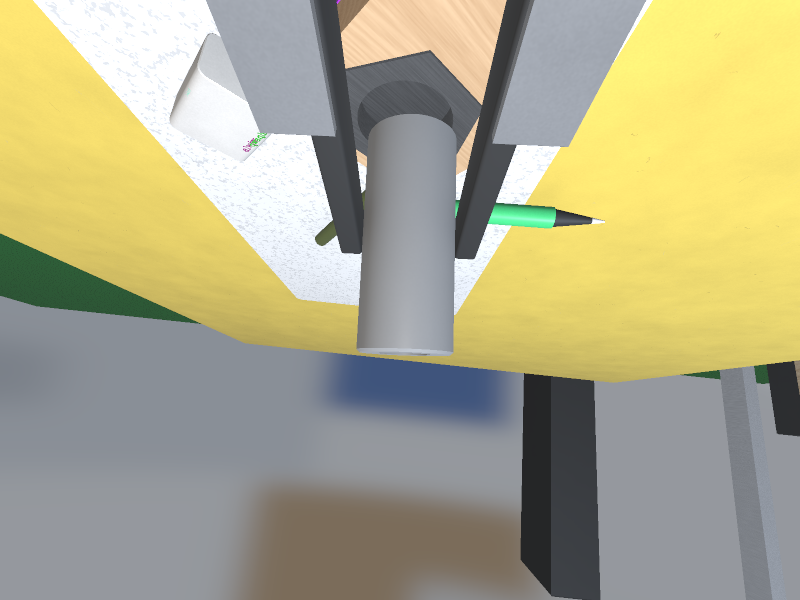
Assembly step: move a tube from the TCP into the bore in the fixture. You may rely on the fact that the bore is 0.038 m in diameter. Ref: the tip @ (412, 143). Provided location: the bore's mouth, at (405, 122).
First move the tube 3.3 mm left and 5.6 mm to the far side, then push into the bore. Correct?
No. That move goes the wrong way. Tilt the tube's back end 9° to the near side, pivoting on its tip. Shift the tube 3.3 mm left and 5.6 mm to the near side. Then guide it straight in.
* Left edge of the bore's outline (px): (357, 120)
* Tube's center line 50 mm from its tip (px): (408, 261)
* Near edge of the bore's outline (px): (406, 80)
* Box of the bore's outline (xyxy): [357, 80, 453, 155]
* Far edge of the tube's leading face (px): (410, 166)
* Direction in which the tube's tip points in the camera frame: [0.04, -0.99, 0.16]
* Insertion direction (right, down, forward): [0.05, -0.95, 0.32]
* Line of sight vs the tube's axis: 57°
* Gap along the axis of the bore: 4.7 mm
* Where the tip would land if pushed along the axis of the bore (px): (412, 133)
